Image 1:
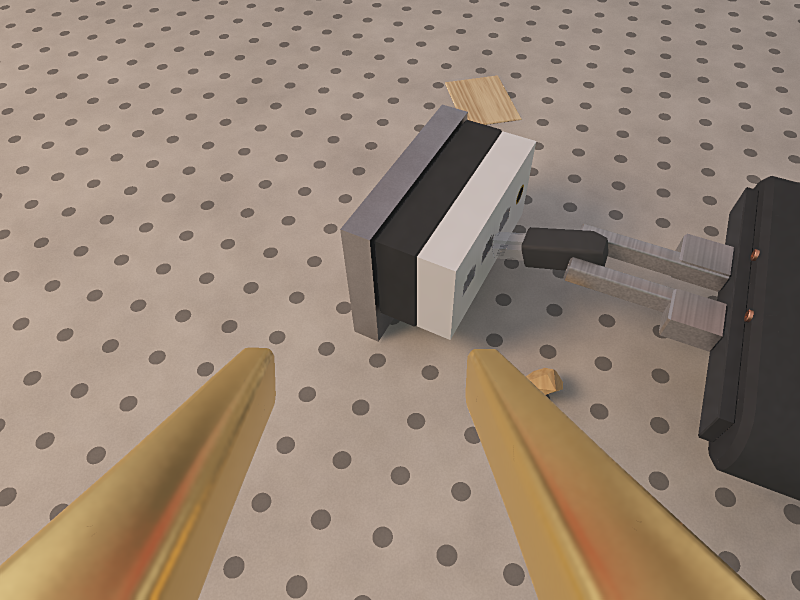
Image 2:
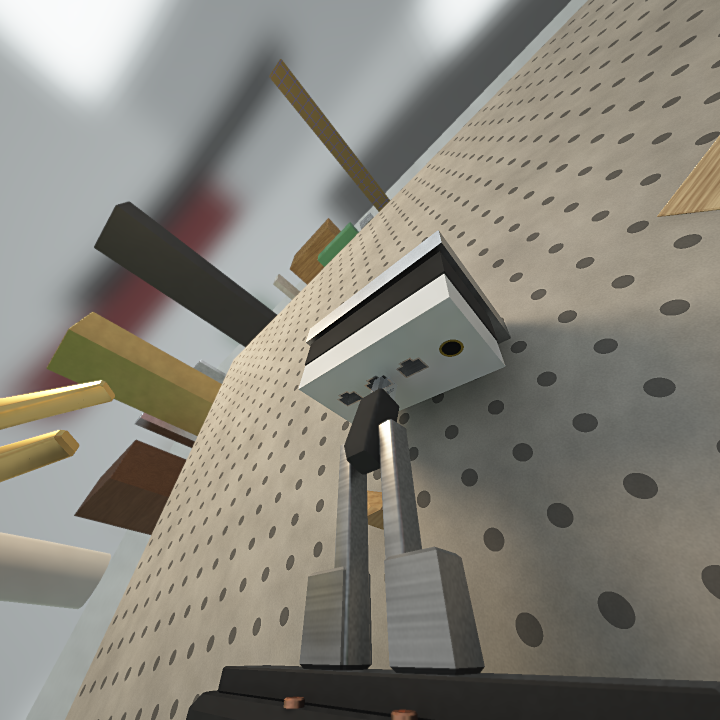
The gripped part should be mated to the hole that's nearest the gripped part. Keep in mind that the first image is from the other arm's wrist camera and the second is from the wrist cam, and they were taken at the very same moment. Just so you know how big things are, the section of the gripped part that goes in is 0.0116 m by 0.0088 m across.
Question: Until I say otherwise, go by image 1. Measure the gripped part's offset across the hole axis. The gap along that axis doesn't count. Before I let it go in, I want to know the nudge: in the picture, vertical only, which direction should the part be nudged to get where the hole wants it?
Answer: Down
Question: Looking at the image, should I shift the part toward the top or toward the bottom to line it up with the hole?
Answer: Shift it toward the bottom of the image.
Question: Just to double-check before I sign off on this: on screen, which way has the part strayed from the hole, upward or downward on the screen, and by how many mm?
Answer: Upward, 3.3 mm
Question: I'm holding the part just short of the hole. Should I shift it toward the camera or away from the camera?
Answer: I should shift it toward the camera.
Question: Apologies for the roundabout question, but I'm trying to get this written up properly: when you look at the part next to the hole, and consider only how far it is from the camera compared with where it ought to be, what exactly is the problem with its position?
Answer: It's too far from the camera
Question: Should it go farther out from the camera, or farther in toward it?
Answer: Farther in toward the camera, 2.6 mm.
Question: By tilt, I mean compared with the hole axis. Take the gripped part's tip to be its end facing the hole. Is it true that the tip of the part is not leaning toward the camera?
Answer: Yes
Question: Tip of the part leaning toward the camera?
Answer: No
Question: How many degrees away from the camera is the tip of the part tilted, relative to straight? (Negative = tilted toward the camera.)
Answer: 9°
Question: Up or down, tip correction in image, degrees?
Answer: Up 14°
